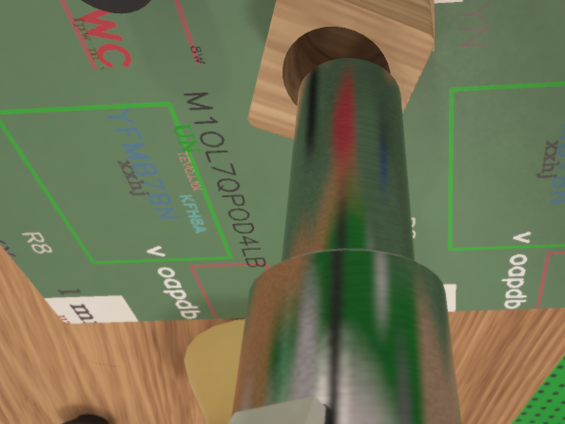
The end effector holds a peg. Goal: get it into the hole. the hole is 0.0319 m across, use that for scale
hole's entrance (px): (336, 79)
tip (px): (350, 100)
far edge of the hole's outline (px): (329, 124)
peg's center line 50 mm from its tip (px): (349, 256)
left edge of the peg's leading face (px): (298, 93)
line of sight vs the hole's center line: 29°
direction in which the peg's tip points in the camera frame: [-0.05, -0.79, 0.61]
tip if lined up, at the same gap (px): (332, 101)
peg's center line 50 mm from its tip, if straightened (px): (331, 227)
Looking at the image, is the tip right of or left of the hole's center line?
right
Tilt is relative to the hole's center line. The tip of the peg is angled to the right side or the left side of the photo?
It is angled to the left side.
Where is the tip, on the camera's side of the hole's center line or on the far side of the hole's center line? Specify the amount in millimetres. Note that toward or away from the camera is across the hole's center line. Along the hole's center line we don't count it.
camera's side, 1.4 mm
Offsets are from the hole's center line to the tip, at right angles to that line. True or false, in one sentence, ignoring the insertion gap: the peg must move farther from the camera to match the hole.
True, it must move farther from the camera.
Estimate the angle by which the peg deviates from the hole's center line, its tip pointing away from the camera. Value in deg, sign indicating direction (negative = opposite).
-10
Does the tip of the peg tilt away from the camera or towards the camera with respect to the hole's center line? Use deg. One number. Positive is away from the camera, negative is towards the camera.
-10
